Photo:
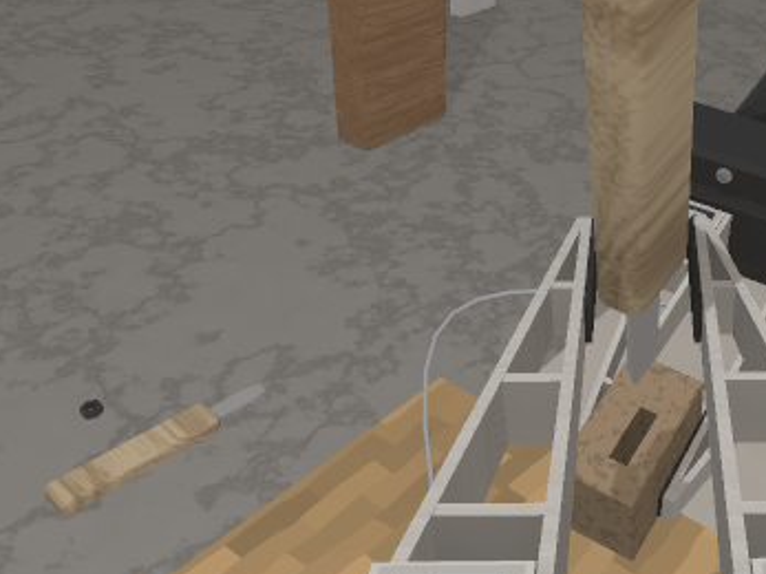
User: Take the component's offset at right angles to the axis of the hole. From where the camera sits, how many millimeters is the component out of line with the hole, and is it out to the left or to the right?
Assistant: 2 mm, to the right
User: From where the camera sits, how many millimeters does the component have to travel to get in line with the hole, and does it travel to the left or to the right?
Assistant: 2 mm, to the left
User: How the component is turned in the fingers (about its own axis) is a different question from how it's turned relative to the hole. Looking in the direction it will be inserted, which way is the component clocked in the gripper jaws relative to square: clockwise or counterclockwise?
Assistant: Clockwise
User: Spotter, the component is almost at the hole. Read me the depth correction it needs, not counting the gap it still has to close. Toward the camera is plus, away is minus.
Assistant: +3 mm
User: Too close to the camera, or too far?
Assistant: Too far.
